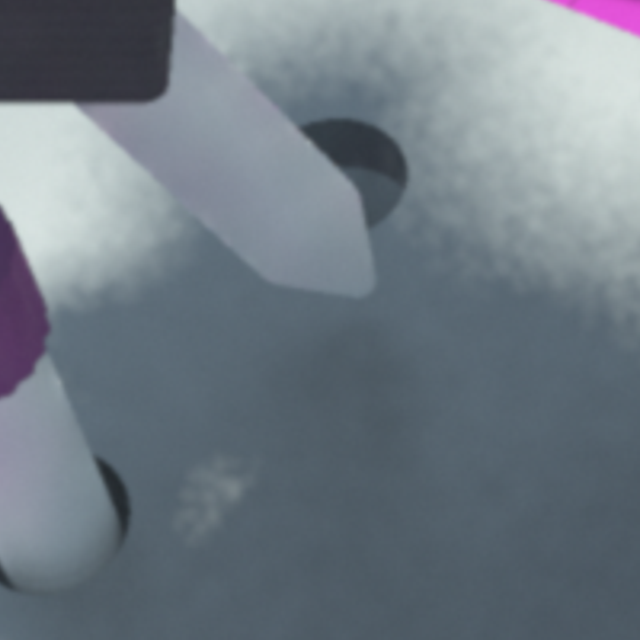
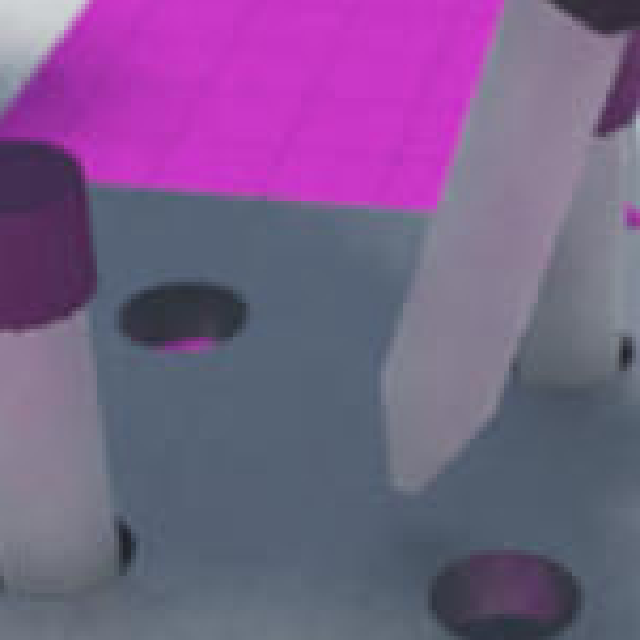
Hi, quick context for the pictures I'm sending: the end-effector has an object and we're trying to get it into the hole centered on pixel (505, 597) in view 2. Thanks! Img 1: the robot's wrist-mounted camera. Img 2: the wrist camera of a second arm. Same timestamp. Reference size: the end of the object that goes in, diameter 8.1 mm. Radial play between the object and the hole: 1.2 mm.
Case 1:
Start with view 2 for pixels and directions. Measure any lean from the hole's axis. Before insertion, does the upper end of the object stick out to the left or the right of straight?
right
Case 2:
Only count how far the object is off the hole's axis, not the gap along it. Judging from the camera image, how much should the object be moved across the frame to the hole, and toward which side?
6.7 mm toward the right
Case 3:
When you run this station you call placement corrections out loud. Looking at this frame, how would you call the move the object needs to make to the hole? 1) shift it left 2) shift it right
2
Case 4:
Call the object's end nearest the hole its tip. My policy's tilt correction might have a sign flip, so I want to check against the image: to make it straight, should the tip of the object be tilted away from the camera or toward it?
The tip should be tilted away from the camera.
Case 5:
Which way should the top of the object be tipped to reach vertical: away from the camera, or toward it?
toward
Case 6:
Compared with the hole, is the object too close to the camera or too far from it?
Too far
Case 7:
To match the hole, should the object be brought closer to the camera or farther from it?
Closer
